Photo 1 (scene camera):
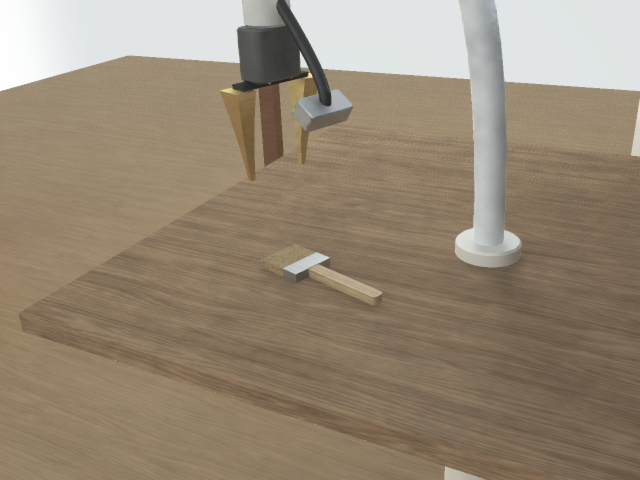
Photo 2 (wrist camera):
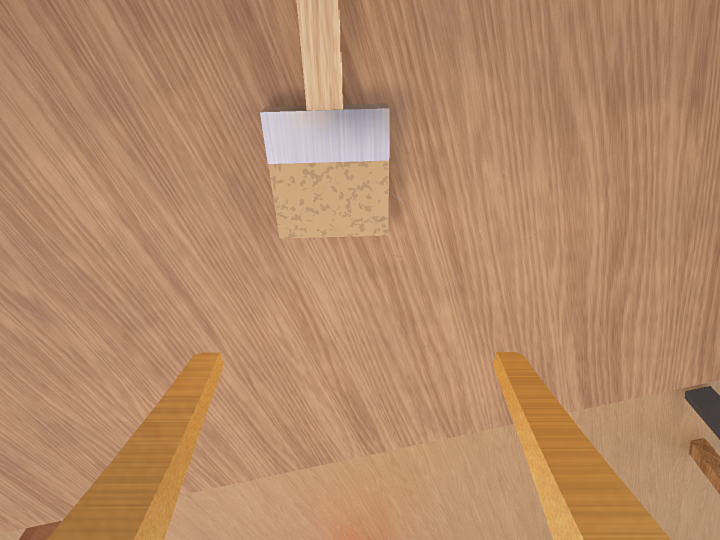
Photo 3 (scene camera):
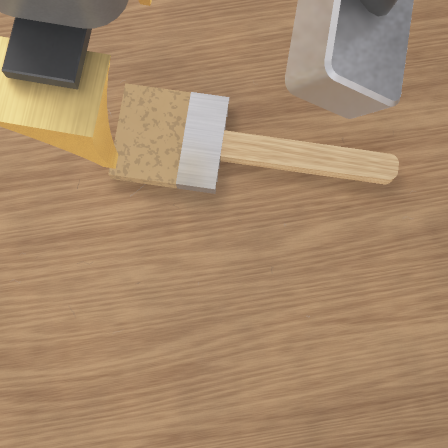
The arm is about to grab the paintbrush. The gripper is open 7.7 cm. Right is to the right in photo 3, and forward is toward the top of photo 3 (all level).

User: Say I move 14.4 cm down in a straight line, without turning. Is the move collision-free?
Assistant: No
